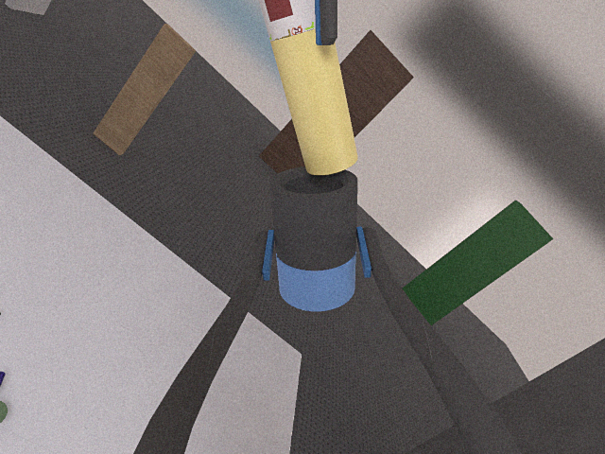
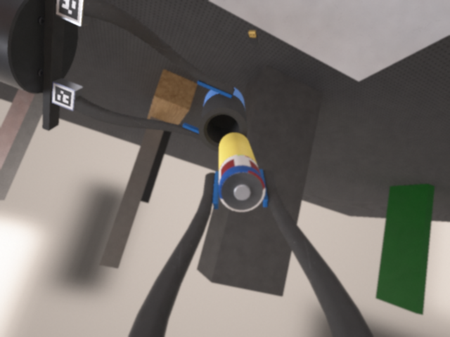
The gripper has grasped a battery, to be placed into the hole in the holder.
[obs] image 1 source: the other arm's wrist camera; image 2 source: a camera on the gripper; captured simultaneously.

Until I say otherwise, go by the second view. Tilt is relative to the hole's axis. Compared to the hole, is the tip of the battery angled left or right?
Left.
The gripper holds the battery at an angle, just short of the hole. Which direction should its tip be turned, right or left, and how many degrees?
Right, 2 degrees
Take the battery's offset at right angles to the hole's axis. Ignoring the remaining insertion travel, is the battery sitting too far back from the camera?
Yes.
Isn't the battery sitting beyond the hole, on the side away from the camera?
Yes
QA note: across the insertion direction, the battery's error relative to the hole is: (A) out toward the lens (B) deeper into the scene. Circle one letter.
B
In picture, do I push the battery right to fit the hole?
No
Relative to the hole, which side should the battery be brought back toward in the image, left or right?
Left
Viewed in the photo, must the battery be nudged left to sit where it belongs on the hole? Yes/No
Yes
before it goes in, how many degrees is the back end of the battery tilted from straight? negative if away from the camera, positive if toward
+13°
